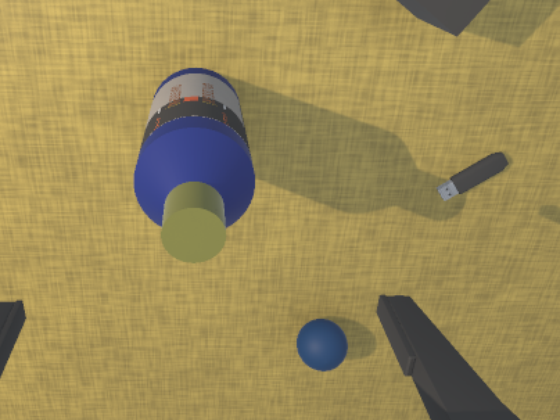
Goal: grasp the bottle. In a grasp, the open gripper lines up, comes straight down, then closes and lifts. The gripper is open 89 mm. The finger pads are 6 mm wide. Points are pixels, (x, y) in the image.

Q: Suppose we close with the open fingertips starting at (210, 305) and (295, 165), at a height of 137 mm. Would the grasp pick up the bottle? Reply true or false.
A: false
